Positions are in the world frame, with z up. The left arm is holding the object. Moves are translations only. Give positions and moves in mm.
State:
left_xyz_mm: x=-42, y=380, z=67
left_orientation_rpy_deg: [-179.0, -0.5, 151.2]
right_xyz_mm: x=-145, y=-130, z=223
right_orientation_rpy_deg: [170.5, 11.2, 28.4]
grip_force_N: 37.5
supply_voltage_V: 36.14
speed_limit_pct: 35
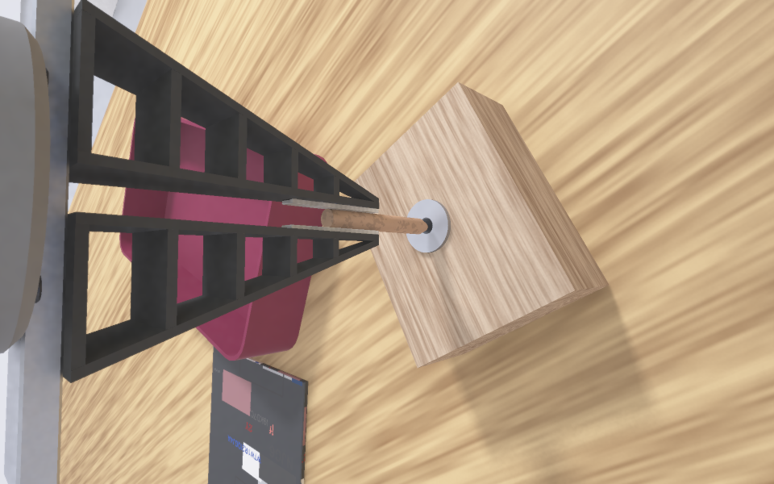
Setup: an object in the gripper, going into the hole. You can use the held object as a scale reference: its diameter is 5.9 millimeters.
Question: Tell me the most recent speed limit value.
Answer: 35%
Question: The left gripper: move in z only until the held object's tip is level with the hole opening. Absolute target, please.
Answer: x=-42, y=380, z=64
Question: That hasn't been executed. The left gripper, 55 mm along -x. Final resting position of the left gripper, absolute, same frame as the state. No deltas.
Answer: x=-97, y=380, z=67
